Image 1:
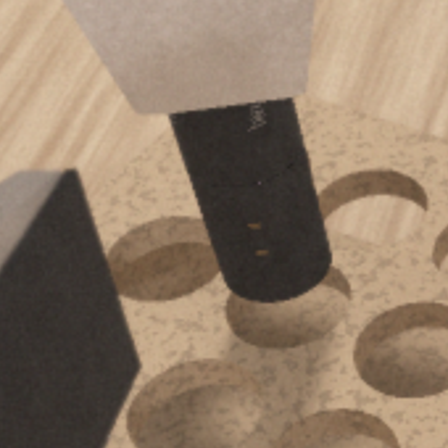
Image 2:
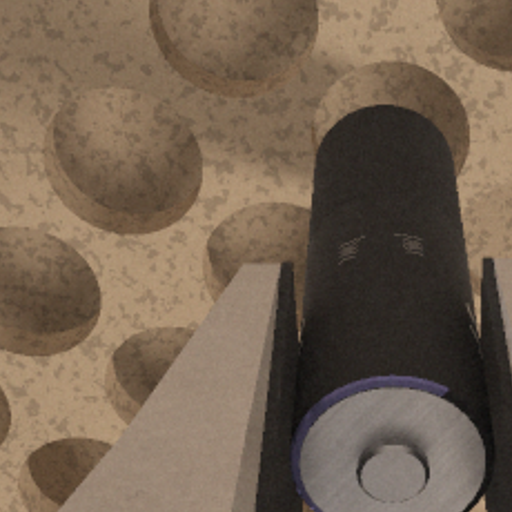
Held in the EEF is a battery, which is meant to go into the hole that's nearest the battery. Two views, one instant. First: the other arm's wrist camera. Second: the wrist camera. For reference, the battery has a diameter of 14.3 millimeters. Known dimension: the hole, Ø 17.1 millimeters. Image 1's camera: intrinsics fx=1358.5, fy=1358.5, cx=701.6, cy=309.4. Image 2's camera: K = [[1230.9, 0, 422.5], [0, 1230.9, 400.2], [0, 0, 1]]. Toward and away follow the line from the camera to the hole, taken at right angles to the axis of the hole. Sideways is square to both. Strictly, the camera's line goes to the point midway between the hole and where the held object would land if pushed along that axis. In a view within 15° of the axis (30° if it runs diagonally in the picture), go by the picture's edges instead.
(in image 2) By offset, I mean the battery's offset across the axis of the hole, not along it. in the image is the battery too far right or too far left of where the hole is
too far left
